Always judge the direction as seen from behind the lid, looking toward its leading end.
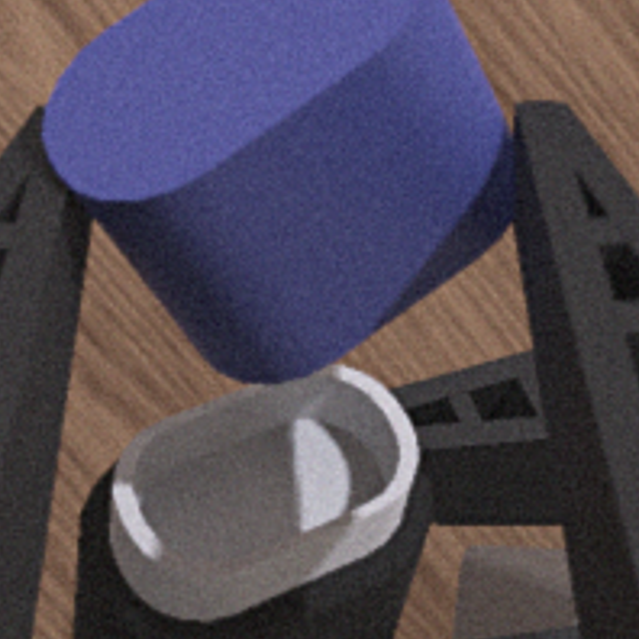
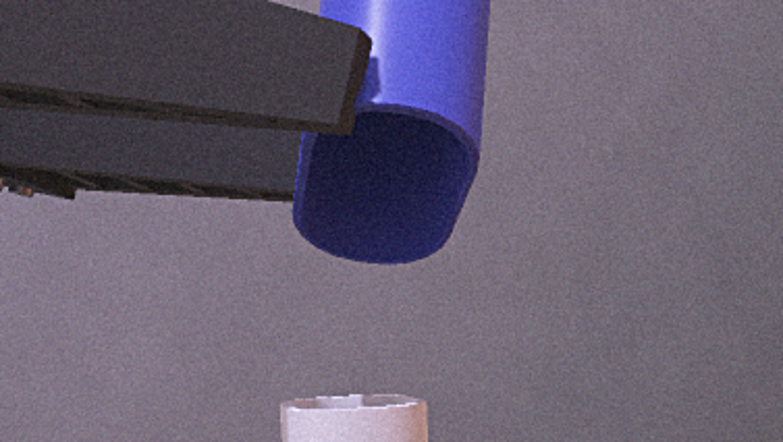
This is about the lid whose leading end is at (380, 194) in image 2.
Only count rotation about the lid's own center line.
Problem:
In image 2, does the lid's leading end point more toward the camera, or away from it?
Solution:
toward
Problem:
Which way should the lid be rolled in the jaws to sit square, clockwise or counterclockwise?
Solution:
clockwise
